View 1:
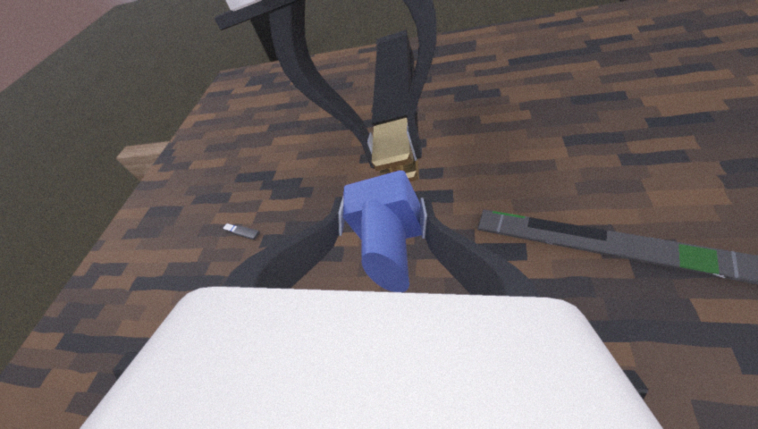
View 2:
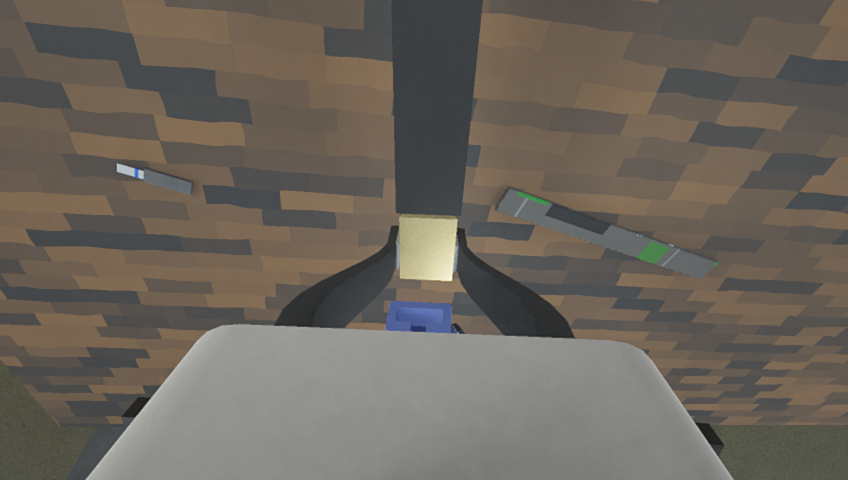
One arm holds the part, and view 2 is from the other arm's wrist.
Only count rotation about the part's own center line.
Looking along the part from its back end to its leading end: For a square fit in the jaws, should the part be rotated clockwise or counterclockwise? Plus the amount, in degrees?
21° clockwise
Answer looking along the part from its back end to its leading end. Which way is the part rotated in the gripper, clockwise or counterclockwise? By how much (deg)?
21° counterclockwise
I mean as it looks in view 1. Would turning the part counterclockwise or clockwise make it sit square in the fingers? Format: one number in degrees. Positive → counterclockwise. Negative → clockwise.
-21
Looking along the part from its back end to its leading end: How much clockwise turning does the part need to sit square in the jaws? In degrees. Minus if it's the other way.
21
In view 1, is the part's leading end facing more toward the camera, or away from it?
away
